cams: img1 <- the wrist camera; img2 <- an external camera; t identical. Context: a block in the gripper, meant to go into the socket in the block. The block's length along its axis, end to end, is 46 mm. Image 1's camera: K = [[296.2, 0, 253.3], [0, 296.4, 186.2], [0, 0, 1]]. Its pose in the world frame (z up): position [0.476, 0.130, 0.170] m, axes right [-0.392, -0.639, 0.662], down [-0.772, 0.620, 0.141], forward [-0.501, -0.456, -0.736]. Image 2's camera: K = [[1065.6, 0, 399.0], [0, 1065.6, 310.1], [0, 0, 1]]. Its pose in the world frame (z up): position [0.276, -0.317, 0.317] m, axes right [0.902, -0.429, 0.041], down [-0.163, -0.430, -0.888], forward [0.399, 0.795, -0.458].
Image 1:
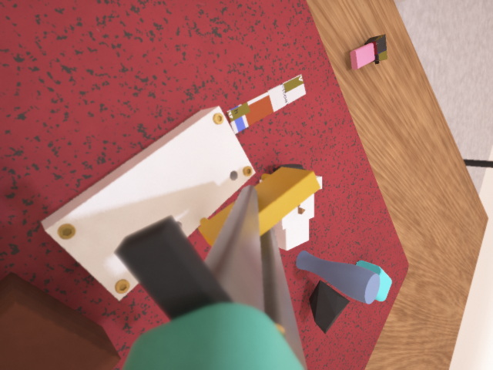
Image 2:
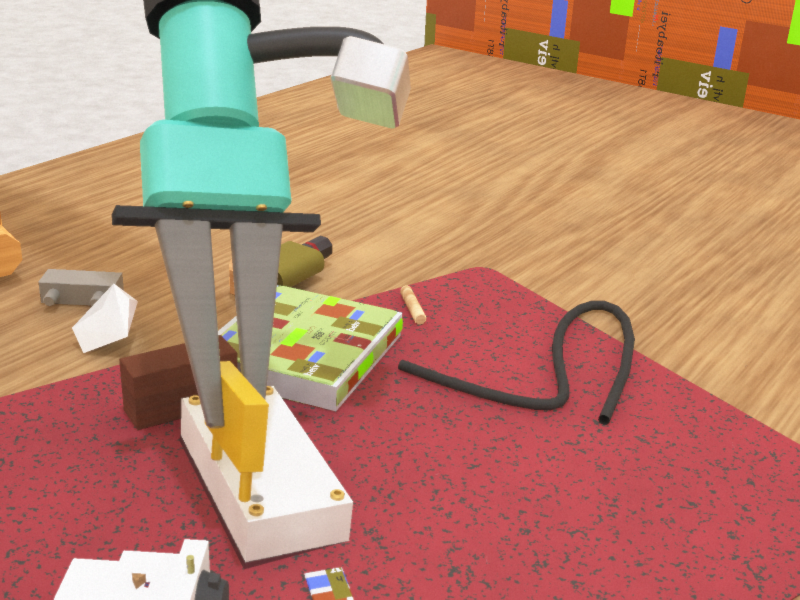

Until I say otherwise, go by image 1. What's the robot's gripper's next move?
Swing the block's tail end 5° toward the top of the picture and 11° further from the camera, pivoting on its leading end. Roll it 3° anticlockwise, as seen from its tail end. Move the block 4 mm toward the bottom of the picture and 16 mm nearer to the camera. Then slide it straight in.

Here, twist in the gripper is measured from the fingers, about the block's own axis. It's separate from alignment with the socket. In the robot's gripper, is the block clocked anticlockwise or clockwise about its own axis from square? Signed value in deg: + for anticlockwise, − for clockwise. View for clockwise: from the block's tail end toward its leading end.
0

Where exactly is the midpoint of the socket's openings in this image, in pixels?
(207, 199)

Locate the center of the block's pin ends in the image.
(235, 198)

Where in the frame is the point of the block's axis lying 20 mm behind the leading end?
(249, 204)

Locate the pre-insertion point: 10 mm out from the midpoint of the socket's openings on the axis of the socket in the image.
(216, 201)

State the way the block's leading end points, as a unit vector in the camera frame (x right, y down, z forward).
[-0.46, -0.13, 0.88]

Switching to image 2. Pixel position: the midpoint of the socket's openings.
(240, 468)

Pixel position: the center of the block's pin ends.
(229, 478)

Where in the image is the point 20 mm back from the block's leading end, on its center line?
(233, 436)

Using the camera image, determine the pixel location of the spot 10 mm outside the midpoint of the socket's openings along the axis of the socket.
(241, 450)

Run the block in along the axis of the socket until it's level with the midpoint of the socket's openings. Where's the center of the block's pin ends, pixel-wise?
(229, 488)

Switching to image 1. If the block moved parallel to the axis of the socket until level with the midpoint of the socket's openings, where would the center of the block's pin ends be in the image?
(230, 197)
